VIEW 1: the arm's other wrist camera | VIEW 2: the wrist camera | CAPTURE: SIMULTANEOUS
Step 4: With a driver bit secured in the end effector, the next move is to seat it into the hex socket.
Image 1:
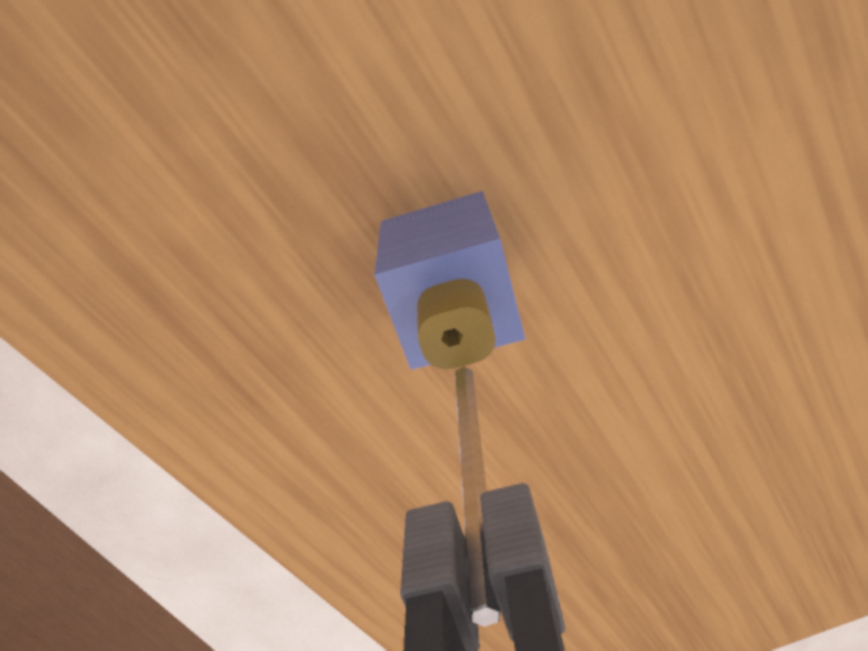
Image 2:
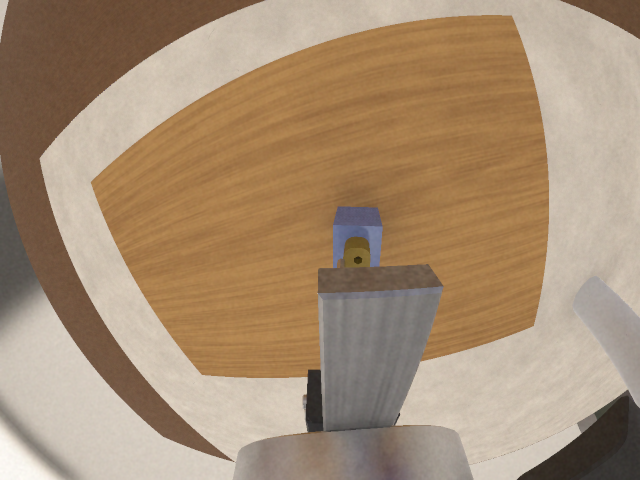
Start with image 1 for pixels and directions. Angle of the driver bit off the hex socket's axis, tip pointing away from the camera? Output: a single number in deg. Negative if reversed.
2.2
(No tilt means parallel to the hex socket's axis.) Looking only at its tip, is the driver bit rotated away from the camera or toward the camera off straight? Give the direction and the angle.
Away from the camera, 2.2°
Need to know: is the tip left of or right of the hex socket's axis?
Right
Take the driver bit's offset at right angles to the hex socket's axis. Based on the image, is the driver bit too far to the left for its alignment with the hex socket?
No
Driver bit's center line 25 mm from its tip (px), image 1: [468, 432]
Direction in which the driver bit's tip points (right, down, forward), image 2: [0.09, -0.36, 0.93]
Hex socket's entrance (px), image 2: [358, 260]
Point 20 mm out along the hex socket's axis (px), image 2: [357, 276]
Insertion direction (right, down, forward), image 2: [0.13, -0.38, 0.91]
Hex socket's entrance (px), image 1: [451, 337]
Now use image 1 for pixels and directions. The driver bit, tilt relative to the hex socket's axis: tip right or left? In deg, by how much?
1.5° right
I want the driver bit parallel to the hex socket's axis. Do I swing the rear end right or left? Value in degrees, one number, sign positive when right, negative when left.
1.5
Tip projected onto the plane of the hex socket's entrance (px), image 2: [341, 259]
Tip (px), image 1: [463, 374]
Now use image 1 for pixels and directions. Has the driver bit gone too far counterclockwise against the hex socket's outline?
Yes
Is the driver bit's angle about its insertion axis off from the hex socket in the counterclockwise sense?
Yes.
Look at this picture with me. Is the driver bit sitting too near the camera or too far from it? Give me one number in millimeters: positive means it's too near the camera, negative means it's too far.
-10.4 mm
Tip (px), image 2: [341, 261]
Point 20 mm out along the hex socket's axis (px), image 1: [457, 381]
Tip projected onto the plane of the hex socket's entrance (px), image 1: [462, 369]
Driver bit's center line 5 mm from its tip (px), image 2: [341, 265]
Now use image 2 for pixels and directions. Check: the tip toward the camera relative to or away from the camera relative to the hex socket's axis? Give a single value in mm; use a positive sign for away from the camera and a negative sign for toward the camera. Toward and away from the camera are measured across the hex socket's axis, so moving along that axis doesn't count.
0.5
